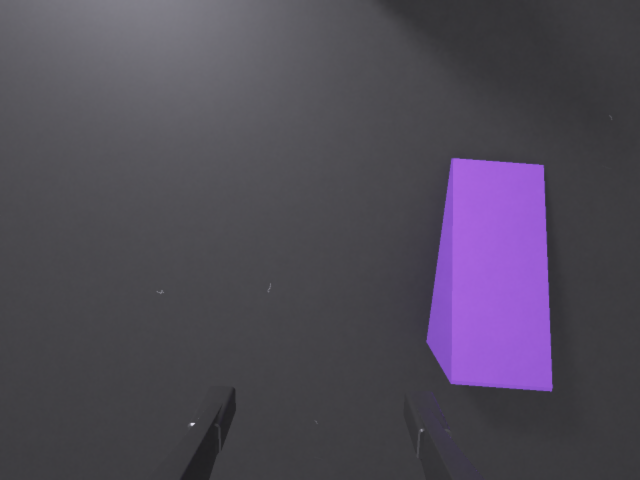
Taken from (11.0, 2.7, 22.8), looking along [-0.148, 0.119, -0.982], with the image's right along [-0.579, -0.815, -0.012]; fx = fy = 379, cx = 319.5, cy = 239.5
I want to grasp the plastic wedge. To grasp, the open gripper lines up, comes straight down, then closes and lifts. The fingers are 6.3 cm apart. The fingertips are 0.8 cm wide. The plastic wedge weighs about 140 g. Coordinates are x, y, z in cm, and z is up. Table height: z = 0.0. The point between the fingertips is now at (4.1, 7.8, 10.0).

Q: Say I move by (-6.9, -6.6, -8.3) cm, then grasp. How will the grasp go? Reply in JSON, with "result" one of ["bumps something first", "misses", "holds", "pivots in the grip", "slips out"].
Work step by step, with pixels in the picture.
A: Open fingertips: (425, 344) and (531, 346)
Their height above the table: 1.7 cm
Way in: clear.
The fingers overlap it by 3.1 cm from their tips.
Width at the pads: 5.2 cm
Once gripped, the pads press on it head-on.
Weight: about 140 g
Center of mass: (487, 292), 3.3 cm horizontally from the middle of where it's gripped
The pads can hold that.
Answer: {"result": "holds"}

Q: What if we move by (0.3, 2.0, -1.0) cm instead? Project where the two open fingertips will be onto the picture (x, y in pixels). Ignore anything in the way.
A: (197, 404) and (352, 408)

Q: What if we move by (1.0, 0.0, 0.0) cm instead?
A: (219, 379) and (388, 383)

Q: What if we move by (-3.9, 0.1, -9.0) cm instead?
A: (305, 359) and (406, 362)

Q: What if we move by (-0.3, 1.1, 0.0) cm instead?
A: (217, 419) and (383, 423)

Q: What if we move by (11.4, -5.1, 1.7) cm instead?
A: (112, 29) and (345, 33)

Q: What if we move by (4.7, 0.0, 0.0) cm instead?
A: (155, 302) and (331, 305)
